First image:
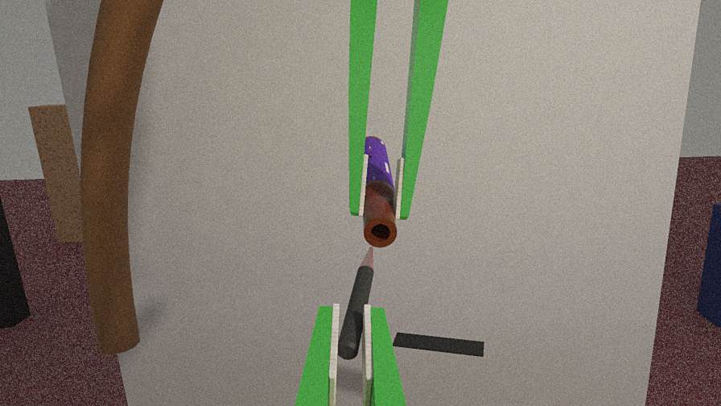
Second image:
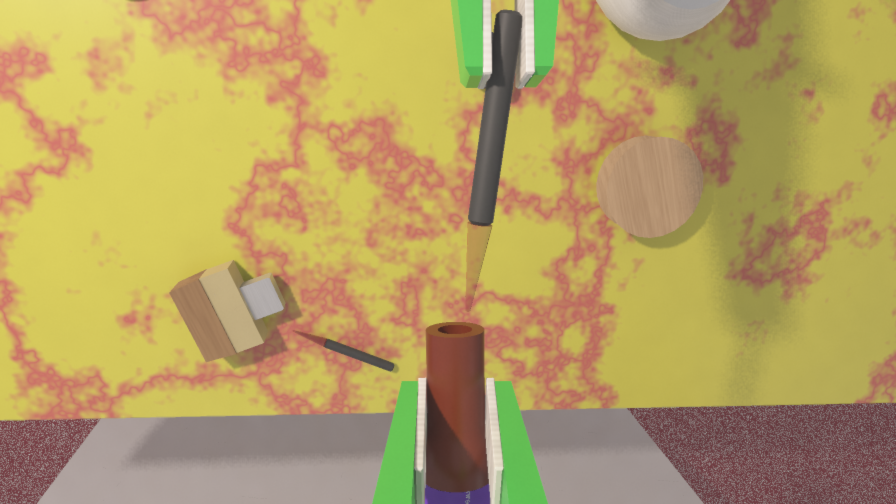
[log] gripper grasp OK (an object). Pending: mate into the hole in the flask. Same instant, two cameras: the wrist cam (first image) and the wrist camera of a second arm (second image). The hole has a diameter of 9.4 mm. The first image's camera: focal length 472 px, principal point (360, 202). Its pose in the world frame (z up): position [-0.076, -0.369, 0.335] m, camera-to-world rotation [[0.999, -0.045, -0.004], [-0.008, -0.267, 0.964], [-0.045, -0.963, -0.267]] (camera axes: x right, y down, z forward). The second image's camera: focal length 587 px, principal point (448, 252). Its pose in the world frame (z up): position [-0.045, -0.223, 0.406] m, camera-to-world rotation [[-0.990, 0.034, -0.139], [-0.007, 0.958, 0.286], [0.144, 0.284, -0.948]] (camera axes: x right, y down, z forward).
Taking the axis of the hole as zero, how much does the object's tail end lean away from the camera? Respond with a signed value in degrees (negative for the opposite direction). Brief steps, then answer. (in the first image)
Tip at (371, 247)
50 mm back along its center line: (358, 302)
If it were straight, that would be at (376, 313)
The difference has a component of 11.2 px closer to the camera
At about 2.2 px/mm, that's 11.2 / 2.2 = 5.1 mm
Its tail end leans asin(5.1 / 50) = 6° that way, so its tip points farther from the camera
Answer: -6
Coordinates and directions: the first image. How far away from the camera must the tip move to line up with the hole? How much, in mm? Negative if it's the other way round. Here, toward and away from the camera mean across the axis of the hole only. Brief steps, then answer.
The first image: tip at (371, 247), hole at (380, 232)
The second image: tip at (467, 311), hole at (455, 329)
Let g be the gap along the axis, d the offset away from the first image's camera, and s the offset to the right in the first image
s ≈ -4.9 mm
In the first image it looks 6.4 mm out along the axis: 0.47 g + 0.88 d + 0.02 s = 6.4
In the second image it looks 5.1 mm out along the axis: 0.96 g + 0.26 d - 0.05 s = 5.1
Solving: g = 3.6 mm, d = 5.5 mm
Answer: -5.5
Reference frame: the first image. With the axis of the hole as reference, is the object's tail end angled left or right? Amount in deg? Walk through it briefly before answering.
Tip at (371, 247)
50 mm back along its center line: (358, 302)
If it were straight, that would be at (376, 313)
The difference has a component of 16.6 px left
At about 2.67 px/mm, that's 16.6 / 2.67 = 6.2 mm
Its tail end leans asin(6.2 / 50) = 7° that way, so its tip points right
Answer: Left, 7°
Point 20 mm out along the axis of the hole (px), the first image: (382, 254)
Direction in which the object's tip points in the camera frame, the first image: [0.12, -0.32, 0.94]
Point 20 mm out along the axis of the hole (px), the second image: (454, 256)
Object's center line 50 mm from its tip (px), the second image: (493, 131)
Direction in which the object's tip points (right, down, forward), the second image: [-0.13, 0.97, 0.21]
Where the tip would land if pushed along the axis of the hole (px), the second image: (467, 323)
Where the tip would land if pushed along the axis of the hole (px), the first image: (371, 244)
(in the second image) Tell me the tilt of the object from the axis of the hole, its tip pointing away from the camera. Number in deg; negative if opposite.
4
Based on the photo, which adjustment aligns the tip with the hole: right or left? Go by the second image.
Left
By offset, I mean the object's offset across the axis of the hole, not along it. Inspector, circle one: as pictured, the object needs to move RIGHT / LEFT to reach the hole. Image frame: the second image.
Left
